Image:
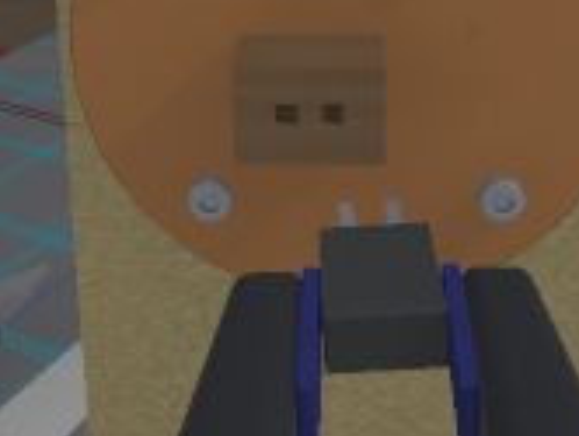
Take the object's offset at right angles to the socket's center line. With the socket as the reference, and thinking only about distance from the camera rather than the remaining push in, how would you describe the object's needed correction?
Closer to the camera

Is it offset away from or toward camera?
Away

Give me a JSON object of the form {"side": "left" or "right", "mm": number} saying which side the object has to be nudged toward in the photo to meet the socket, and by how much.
{"side": "left", "mm": 6.8}

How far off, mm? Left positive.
-6.8 mm

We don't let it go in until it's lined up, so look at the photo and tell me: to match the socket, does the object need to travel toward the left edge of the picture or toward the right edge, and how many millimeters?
Toward the left edge, 6.8 mm

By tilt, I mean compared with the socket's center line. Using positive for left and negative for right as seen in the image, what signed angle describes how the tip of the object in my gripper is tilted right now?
3°

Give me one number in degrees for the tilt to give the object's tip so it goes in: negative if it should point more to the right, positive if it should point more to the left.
-3°

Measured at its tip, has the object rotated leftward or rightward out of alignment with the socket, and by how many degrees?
Leftward, 3°
